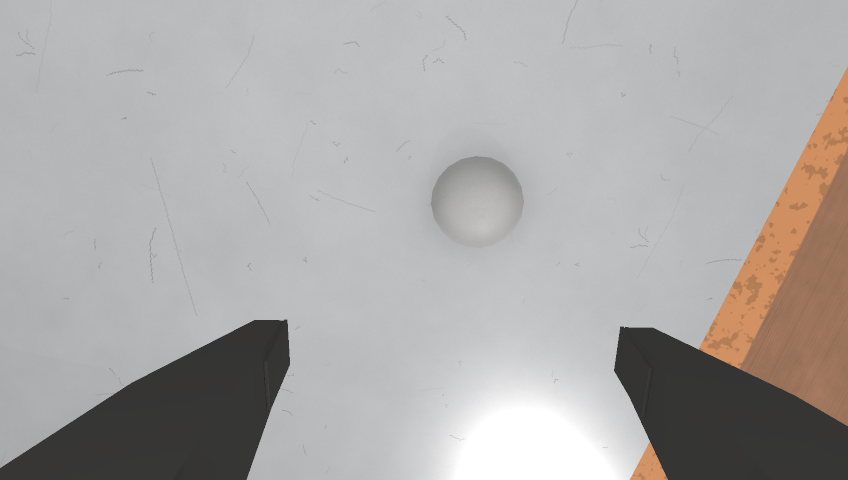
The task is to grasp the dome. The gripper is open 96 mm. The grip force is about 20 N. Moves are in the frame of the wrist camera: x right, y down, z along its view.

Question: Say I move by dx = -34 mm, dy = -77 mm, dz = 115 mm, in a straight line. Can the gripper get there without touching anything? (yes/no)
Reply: no

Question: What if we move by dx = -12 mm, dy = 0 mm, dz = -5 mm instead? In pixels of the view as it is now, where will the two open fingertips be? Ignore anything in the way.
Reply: (243, 345) and (581, 351)

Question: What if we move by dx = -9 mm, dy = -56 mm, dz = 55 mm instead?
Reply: (298, 172) and (546, 178)

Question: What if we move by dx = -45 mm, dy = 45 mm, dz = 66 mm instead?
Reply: (216, 425) and (452, 429)

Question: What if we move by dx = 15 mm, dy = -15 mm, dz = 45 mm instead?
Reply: (356, 279) and (616, 284)

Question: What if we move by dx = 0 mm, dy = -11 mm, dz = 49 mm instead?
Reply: (320, 288) and (575, 294)

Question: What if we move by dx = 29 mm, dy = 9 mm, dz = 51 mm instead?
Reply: (395, 341) and (647, 346)

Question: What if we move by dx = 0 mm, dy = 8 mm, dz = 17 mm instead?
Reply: (301, 356) and (598, 361)
